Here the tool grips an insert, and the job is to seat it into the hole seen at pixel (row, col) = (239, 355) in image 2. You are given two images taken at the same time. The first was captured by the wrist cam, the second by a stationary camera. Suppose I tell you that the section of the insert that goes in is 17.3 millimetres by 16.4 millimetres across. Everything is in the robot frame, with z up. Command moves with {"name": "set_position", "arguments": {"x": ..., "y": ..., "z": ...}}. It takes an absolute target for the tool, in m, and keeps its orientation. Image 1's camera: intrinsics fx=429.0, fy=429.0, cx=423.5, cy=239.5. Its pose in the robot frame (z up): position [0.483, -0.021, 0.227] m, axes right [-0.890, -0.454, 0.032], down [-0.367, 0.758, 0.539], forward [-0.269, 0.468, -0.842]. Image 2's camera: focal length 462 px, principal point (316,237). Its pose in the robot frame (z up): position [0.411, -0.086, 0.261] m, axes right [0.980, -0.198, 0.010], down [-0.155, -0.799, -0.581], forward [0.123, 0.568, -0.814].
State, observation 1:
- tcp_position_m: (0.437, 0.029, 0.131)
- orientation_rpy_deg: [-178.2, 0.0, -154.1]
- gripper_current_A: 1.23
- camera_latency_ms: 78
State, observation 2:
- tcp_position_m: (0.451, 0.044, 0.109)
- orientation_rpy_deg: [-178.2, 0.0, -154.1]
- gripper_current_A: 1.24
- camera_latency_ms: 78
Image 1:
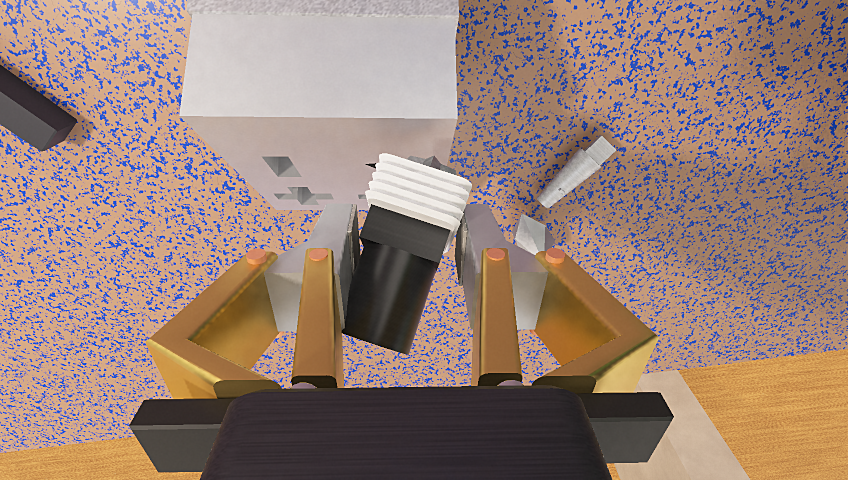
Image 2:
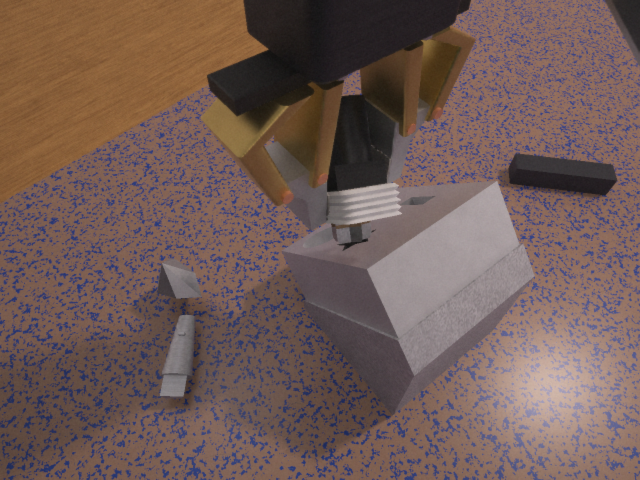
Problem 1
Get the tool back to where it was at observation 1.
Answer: {"name": "set_position", "arguments": {"x": 0.437, "y": 0.029, "z": 0.131}}

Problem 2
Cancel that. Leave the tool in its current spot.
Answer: {"name": "set_position", "arguments": {"x": 0.451, "y": 0.044, "z": 0.109}}
